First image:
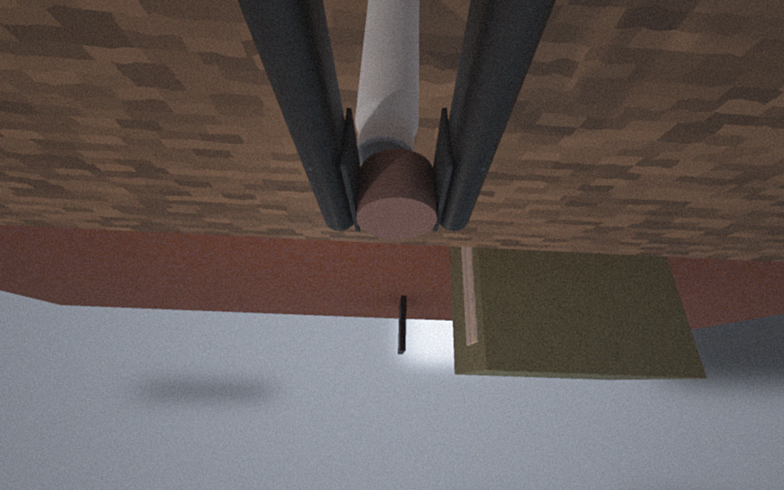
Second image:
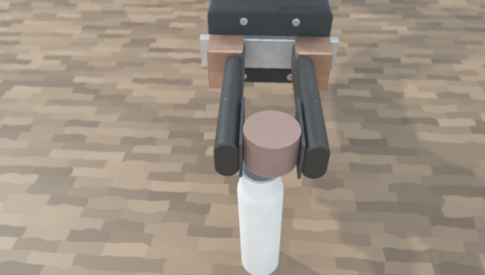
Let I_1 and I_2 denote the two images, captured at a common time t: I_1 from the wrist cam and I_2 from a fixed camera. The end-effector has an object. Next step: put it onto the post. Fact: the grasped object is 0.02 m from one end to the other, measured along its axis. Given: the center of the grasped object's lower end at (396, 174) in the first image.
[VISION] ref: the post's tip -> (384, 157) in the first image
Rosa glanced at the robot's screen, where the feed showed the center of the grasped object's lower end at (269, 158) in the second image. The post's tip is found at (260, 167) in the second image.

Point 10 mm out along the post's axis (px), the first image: (383, 179)
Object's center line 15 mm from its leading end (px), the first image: (396, 207)
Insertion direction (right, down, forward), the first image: [0.03, -0.92, 0.40]
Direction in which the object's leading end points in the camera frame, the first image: [0.00, -0.90, 0.44]
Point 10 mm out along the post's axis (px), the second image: (260, 155)
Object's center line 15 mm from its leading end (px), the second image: (271, 136)
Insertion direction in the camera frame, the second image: [0.03, 0.70, 0.71]
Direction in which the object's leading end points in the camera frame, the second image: [0.00, 0.74, 0.67]
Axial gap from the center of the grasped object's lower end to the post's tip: 7.8 mm
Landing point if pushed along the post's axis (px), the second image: (269, 167)
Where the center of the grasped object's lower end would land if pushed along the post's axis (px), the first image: (397, 158)
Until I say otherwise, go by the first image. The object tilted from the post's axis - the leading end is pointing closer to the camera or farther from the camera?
Farther
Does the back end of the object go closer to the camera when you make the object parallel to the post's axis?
No
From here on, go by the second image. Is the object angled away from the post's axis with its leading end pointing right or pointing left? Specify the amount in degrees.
2° left
